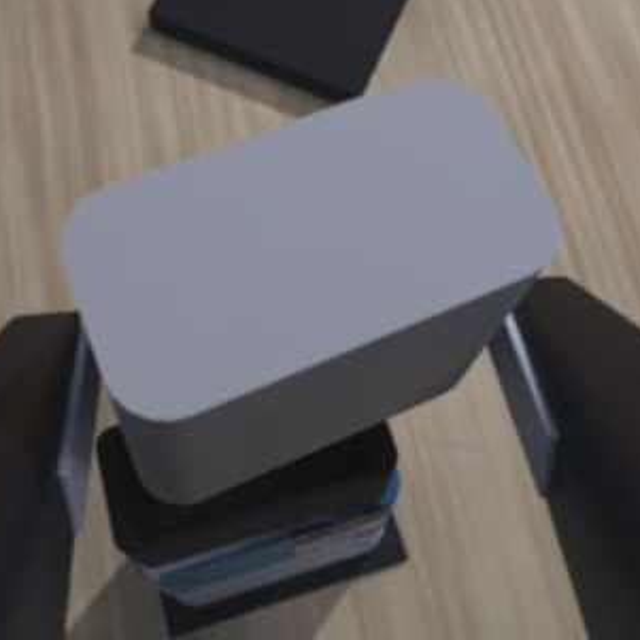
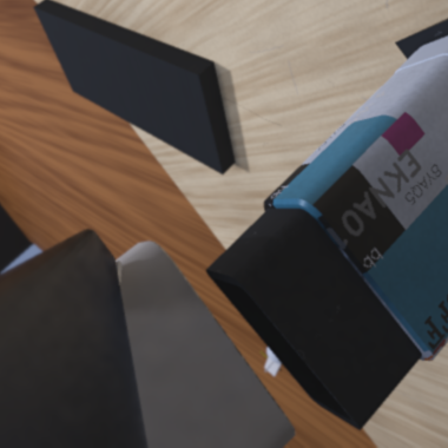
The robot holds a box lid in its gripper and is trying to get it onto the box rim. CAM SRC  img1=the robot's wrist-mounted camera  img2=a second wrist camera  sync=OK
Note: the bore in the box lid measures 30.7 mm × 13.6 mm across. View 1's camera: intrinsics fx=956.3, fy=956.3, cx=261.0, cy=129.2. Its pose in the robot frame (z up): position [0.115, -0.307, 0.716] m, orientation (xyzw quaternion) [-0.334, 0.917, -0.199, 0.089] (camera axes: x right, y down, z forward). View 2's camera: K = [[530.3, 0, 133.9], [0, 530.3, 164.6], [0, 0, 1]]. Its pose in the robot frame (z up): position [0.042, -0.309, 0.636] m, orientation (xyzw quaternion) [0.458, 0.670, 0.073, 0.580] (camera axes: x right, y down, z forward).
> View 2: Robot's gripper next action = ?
Swing the box lid's rear end 5° right and 2° away from the camera, pivoting on its leading end. Twist it 7° clockwise, as seen from its rear end. Shift the box lid 8.6 mm right and 2.4 mm toward the camera. Then slide it straight on.

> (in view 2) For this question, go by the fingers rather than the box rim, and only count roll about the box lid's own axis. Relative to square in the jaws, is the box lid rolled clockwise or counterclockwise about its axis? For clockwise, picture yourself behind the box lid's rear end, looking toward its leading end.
Counterclockwise
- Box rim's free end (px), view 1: [245, 450]
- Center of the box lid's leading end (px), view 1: [287, 360]
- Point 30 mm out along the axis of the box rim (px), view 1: [218, 371]
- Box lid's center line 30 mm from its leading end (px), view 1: [312, 237]
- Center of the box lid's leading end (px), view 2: [211, 331]
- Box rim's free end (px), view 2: [279, 346]
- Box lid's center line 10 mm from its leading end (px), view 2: [162, 373]
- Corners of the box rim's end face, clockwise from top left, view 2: [202, 268], [236, 278], [365, 434], [314, 402]
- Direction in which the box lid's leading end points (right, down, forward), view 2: [0.79, -0.56, 0.25]
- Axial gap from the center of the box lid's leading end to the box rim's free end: 5.5 mm
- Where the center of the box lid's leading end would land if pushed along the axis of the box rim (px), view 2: [235, 307]
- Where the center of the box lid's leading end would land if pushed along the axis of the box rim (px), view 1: [289, 375]

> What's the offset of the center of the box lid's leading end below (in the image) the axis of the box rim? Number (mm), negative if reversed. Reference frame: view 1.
-7.7

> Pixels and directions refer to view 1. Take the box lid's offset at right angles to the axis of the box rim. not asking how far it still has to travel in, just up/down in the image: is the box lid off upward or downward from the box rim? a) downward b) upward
b
